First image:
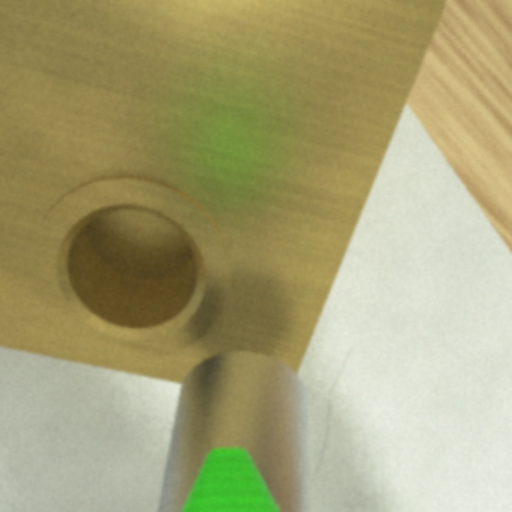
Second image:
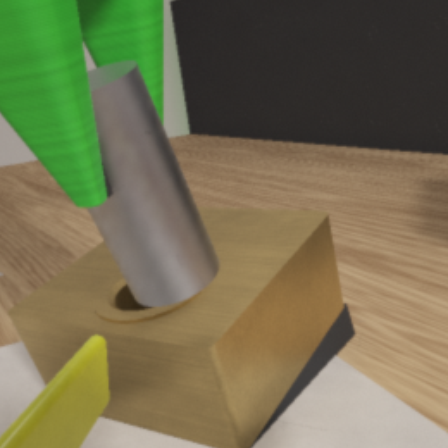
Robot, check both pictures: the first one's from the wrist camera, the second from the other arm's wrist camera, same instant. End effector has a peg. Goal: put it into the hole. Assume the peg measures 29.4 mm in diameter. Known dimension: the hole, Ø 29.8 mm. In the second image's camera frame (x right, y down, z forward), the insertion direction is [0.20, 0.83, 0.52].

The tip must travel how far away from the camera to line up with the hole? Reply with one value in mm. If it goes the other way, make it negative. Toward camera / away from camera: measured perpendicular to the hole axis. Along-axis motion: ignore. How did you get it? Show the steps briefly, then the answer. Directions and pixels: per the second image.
The second image: tip at (176, 277), hole at (150, 285)
The first image: tip at (242, 402), hole at (131, 276)
Let g be the gap along the axis, d the offset away from the second image's camera, and s the offset to the right in the second image
s ≈ 9.3 mm
In the second image it looks -0.3 mm out along the axis: 0.89 g + 0.45 d - 0.01 s = -0.3
In the first image it looks 21.1 mm out along the axis: 0.48 g - 0.59 d - 0.66 s = 21.1
Solving: g = 16.4 mm, d = -32.8 mm
So: 32.8
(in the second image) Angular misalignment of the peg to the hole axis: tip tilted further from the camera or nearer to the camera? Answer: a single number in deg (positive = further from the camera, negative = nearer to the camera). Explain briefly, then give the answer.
If it were straight, the peg would be seen about 63° from end-on
It's seen about 61° from end-on
Its tail end leans 63 - 61 = 2° nearer to the camera, so its tip points further from the camera
So: 2
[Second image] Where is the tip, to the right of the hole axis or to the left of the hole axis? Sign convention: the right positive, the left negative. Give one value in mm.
9.3
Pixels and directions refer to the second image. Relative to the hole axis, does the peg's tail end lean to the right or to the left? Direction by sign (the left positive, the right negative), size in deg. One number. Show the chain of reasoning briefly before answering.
Tip at (176, 277)
50 mm back along its center line: (107, 131)
If it were straight, that would be at (125, 124)
The difference has a component of 19.3 px to the left
At about 3.69 px/mm, that's 19.3 / 3.69 = 5.2 mm
Its tail end leans asin(5.2 / 50) = 6° that way, so its tip points to the right
So: 6
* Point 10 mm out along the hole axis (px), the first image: (126, 298)
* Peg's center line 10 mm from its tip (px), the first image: (240, 433)
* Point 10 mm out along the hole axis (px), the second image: (142, 262)
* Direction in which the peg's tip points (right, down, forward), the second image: [0.29, 0.78, 0.55]
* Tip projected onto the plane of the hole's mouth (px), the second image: (190, 319)
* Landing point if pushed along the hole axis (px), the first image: (241, 361)
